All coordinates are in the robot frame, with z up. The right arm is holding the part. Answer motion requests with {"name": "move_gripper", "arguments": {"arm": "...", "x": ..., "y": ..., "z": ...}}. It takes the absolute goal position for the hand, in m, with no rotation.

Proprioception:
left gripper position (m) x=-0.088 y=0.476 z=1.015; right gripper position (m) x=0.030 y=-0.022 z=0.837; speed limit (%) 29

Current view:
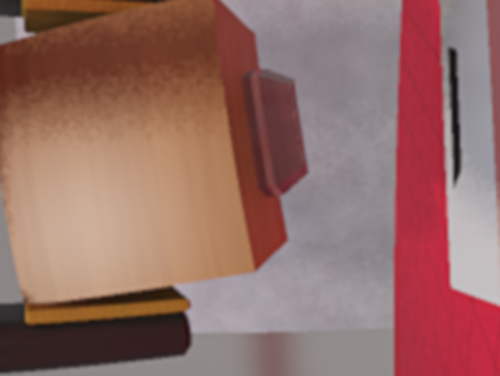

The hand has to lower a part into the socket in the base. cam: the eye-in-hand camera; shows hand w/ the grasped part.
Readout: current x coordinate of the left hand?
-0.088 m
